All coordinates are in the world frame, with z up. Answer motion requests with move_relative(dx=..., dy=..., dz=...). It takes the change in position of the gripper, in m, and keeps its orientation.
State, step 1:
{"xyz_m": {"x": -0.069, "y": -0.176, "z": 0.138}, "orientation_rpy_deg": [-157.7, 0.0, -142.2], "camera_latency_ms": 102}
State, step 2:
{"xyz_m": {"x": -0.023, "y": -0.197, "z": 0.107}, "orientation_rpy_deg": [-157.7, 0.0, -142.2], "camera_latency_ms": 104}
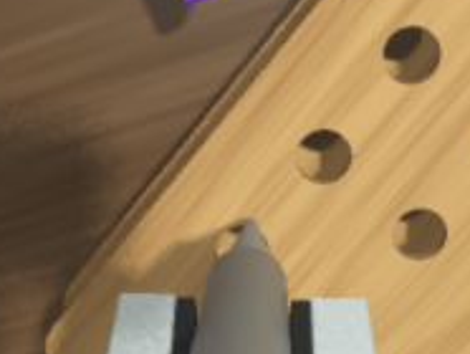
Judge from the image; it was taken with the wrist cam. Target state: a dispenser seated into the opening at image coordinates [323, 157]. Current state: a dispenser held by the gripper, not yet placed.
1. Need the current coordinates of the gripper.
{"x": -0.023, "y": -0.197, "z": 0.107}
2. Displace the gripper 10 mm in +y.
move_relative(dx=0.000, dy=0.010, dz=0.000)
